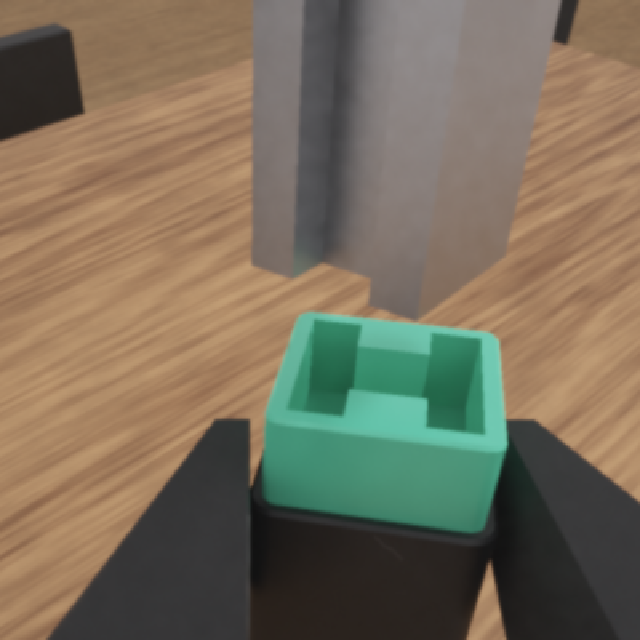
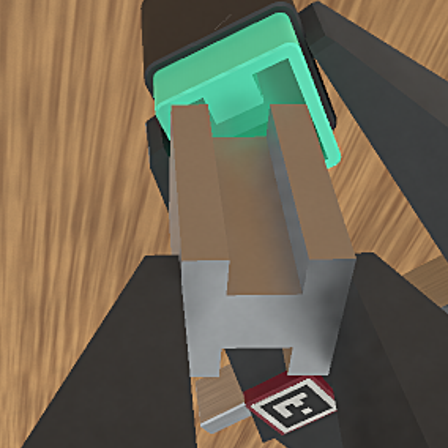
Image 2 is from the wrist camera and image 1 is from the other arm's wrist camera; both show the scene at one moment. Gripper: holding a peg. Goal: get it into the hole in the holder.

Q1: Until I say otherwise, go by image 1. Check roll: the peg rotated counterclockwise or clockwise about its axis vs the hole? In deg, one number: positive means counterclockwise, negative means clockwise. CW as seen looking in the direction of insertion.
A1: -27
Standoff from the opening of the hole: 10.8 mm
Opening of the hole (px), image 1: (391, 371)
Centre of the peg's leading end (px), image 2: (233, 162)
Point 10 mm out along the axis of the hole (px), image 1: (403, 285)
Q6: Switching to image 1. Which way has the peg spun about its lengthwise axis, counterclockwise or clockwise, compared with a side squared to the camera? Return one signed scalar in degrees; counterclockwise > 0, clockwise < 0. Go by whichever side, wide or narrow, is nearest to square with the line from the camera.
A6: -29
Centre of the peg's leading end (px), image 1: (380, 261)
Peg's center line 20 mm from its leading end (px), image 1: (405, 44)
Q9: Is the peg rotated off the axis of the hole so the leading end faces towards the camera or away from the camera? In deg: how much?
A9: 0 deg
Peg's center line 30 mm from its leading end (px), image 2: (256, 298)
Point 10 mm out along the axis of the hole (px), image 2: (259, 171)
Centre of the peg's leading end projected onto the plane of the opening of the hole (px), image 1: (369, 351)
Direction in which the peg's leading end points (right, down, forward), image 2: [-0.03, -0.71, 0.71]
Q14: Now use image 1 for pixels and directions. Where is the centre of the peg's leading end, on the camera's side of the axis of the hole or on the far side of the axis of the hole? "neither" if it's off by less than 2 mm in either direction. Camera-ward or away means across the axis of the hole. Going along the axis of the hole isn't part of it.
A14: Far side
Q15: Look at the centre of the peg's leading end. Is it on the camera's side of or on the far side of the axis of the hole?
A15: Far side
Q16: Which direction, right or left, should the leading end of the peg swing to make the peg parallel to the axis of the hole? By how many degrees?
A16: Left, 1 deg
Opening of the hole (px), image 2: (251, 136)
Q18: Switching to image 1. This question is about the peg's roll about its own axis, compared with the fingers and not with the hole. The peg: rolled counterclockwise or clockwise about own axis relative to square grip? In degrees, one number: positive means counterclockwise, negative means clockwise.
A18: 0
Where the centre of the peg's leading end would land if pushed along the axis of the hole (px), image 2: (226, 125)
